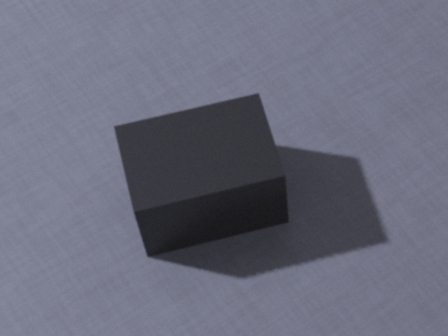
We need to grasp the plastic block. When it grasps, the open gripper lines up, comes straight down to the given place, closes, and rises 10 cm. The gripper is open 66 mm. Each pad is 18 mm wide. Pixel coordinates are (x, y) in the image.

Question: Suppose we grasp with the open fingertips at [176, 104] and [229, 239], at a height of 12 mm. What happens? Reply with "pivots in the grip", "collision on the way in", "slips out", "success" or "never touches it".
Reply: success
